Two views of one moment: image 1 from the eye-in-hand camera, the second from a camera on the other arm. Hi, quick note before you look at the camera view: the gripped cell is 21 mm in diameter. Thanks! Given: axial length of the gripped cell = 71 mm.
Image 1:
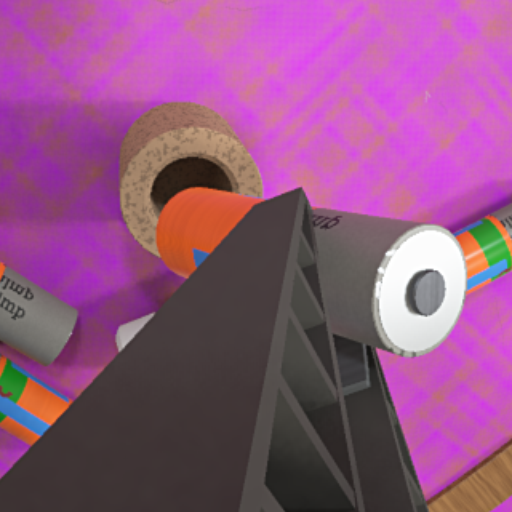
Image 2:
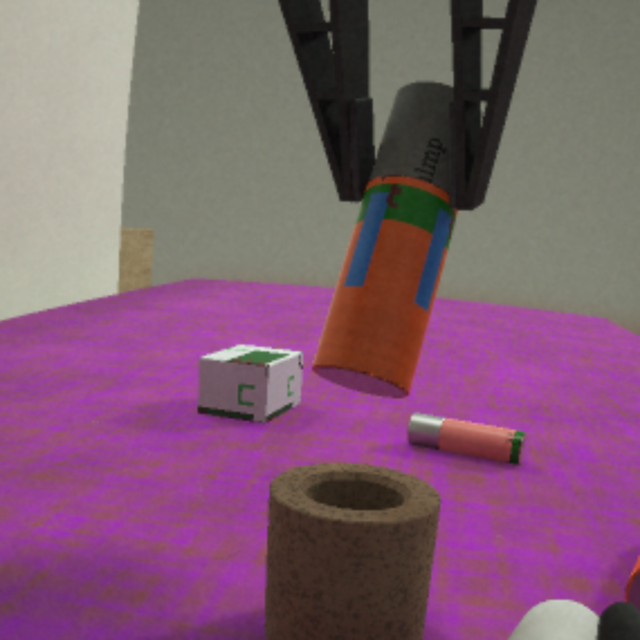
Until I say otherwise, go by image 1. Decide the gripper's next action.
Tilt the gripped cell's rear end 25° left and 4° away from the camera, pivoting on its tip. Move the gripped cell 1.6 mm right. Then slide it straight in.
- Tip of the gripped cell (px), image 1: [196, 232]
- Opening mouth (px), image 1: [192, 198]
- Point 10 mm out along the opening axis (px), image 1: [196, 211]
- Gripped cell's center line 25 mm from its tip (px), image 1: [258, 250]
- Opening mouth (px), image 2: [355, 489]
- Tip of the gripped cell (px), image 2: [360, 383]
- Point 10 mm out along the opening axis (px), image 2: [359, 445]
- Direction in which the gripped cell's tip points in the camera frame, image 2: [-0.26, 0.96, -0.09]
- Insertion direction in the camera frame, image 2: [-0.08, 0.95, 0.31]
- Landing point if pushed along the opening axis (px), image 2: [351, 490]
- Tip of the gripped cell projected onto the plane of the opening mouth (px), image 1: [186, 200]
